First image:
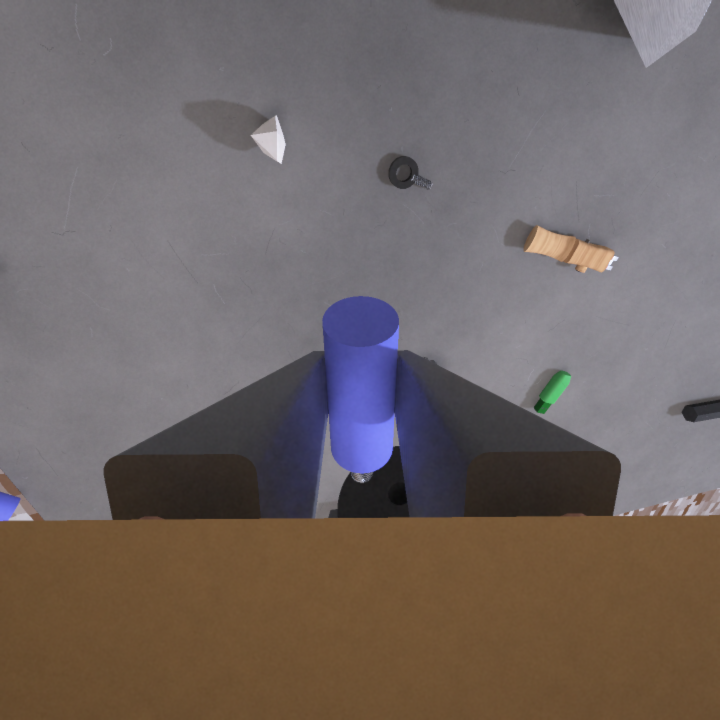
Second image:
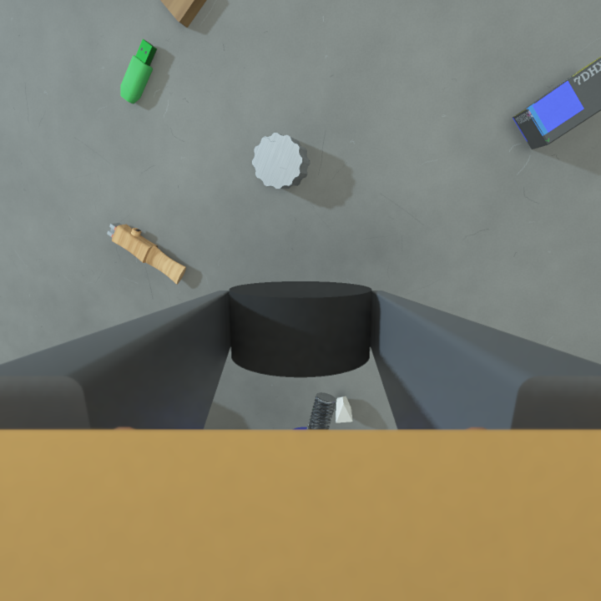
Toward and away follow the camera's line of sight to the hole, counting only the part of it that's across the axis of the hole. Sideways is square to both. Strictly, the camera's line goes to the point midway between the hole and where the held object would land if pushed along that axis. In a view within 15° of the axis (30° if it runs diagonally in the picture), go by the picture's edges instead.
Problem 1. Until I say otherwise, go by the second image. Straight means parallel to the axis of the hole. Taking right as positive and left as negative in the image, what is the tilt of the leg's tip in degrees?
14°
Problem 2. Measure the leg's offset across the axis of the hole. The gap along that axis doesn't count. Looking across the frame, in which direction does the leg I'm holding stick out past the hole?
To the right.
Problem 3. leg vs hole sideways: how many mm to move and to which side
10.3 mm, left
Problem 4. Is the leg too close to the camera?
No.
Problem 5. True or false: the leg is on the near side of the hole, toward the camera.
False
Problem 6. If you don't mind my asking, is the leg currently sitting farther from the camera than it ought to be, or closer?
farther
